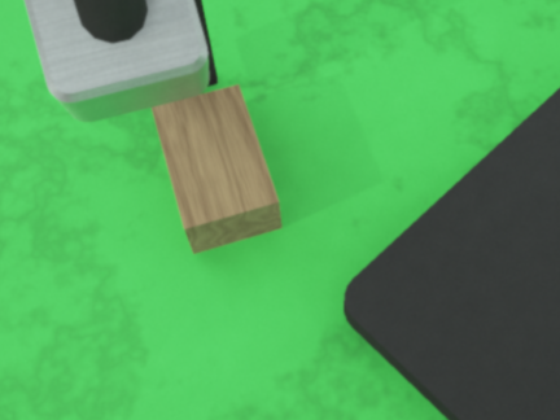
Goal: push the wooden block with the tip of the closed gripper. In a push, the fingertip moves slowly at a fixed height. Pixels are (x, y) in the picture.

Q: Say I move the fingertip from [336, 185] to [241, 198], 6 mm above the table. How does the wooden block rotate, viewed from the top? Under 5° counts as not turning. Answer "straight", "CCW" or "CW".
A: CW
